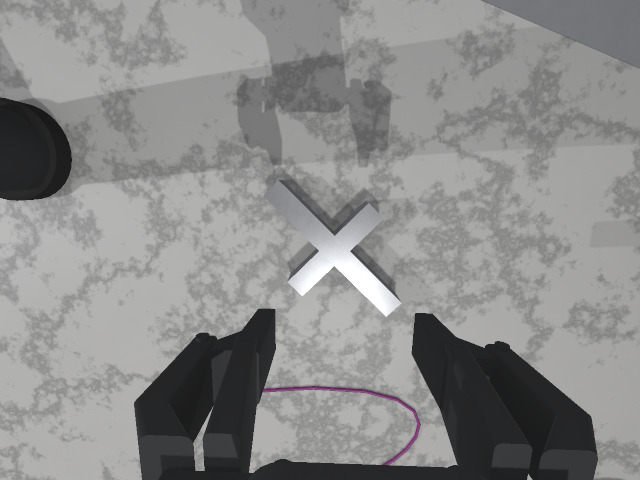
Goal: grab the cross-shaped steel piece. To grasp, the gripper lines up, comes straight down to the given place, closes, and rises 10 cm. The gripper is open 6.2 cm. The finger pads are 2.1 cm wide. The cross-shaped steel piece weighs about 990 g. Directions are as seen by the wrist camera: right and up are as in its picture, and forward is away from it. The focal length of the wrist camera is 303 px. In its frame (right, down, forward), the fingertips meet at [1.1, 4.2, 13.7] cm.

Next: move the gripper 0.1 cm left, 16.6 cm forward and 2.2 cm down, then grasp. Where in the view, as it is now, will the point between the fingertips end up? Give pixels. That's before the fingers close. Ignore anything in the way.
[329, 303]

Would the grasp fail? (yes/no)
yes

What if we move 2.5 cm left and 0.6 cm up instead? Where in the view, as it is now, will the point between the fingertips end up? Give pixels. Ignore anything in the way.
[287, 318]

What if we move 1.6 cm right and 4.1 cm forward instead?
[365, 310]

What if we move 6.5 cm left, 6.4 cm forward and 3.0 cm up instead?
[237, 256]

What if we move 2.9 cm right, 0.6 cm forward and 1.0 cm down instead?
[404, 349]
